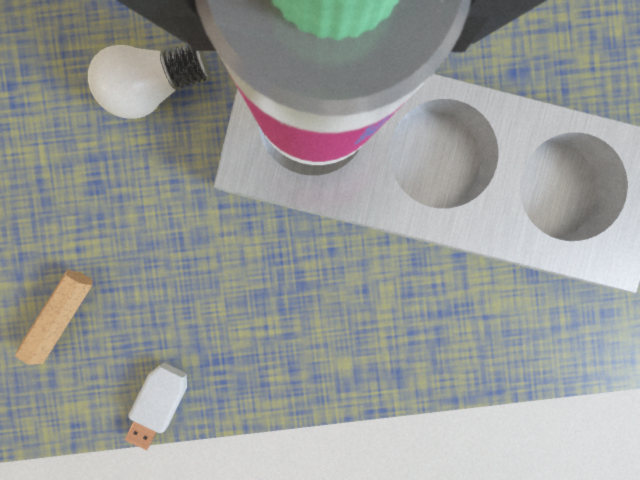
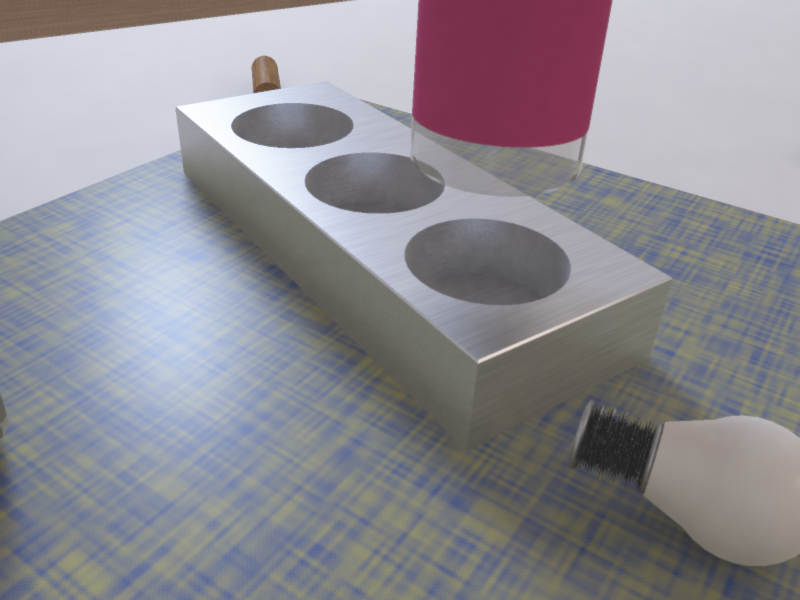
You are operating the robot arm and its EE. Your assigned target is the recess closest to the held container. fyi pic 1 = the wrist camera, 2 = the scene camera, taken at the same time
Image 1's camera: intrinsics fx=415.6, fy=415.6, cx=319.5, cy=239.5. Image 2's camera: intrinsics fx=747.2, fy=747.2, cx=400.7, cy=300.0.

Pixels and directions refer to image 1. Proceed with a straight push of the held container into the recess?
No. Tilt the held container's top 3 deg toward the top of the picture, pivoting on its lower end. Move the held container 1.7 mm to the left. Then push it straight in.
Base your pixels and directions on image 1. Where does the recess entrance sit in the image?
[313, 120]
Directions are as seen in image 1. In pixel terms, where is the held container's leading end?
[317, 102]
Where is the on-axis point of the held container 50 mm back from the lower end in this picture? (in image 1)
[323, 51]
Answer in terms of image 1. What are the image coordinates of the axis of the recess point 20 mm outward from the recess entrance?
[312, 107]
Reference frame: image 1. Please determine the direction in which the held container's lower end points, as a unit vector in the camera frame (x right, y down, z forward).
[-0.04, -0.08, 1.00]
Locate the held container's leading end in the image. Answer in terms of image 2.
[493, 165]
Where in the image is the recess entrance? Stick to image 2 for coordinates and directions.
[487, 257]
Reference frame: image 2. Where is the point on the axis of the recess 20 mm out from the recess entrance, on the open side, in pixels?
[495, 193]
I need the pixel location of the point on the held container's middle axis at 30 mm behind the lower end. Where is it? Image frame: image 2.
[508, 47]
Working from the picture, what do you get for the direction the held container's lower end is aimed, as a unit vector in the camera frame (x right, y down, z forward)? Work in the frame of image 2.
[-0.05, 0.85, 0.52]
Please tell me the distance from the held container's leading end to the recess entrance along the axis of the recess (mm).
27.2 mm
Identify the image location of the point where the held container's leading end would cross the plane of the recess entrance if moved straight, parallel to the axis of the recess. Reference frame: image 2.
[483, 255]
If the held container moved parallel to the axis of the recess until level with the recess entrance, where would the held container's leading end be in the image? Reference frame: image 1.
[317, 121]
